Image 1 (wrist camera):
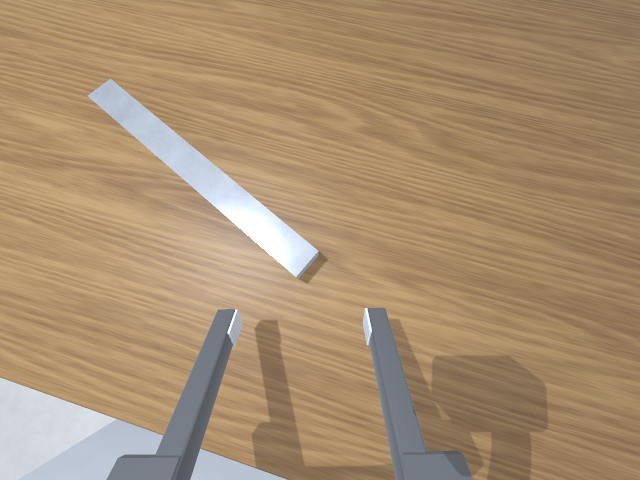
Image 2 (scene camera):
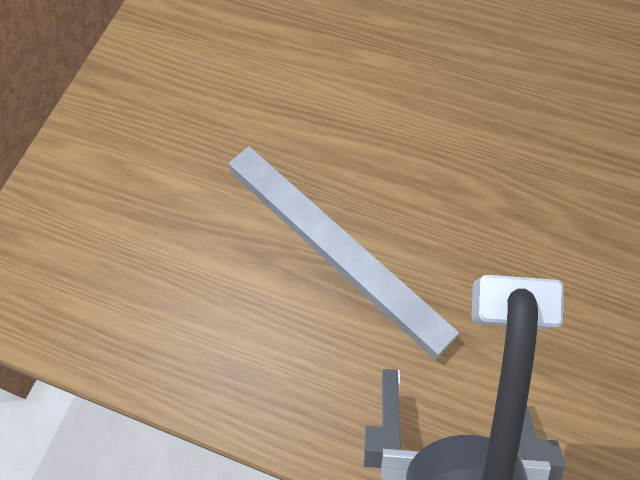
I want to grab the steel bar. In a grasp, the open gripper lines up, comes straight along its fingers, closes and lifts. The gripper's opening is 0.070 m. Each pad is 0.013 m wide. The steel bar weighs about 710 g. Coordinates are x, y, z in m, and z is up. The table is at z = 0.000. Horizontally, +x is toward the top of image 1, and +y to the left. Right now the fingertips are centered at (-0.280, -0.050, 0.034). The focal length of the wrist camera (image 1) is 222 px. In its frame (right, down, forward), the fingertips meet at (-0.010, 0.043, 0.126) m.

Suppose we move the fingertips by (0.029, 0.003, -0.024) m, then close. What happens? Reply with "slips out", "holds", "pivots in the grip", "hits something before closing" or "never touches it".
slips out

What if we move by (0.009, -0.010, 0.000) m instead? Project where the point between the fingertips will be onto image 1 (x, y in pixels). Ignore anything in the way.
(319, 299)

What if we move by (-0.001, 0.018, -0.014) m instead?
(275, 314)

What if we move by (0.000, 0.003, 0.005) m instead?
(296, 316)

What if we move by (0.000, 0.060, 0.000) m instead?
(196, 315)
